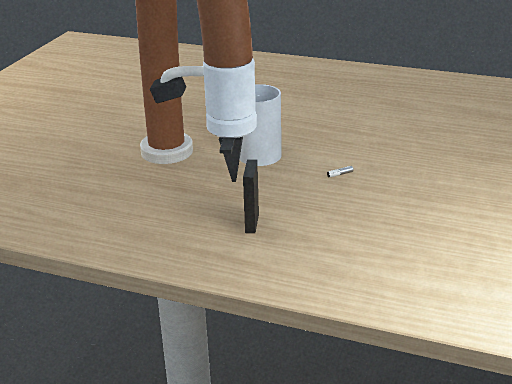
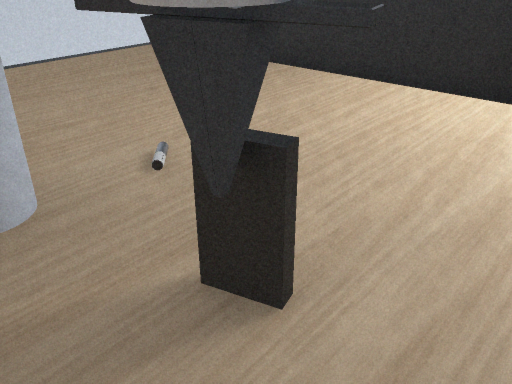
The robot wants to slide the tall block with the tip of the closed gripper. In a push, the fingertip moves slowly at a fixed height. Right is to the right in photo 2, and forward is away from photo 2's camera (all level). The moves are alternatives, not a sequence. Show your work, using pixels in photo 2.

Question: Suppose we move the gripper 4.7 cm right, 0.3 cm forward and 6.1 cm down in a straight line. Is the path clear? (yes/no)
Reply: Path of the gripper's tip: [220, 195] to [315, 294]
Height above the table: 7.1 cm to 1.1 cm
After 2.4 cm, a finger hits the tall block at [260, 143].
Answer: no

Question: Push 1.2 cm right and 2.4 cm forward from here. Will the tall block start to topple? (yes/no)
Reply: Center of mass: [244, 217]
Path: [220, 195] to [247, 172]
The push is 7.1 cm up, and the edge of the base is 0.7 cm past the center of mass.
Tipping takes table friction over about 0.1, and most tables have more.
Answer: yes

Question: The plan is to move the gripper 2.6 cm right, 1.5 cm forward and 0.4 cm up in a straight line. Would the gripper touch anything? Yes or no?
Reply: Path of the gripper's tip: [220, 195] to [276, 173]
Height above the table: 7.1 cm to 7.5 cm
After 1.3 cm, a finger hits the tall block at [250, 141].
Answer: Yes
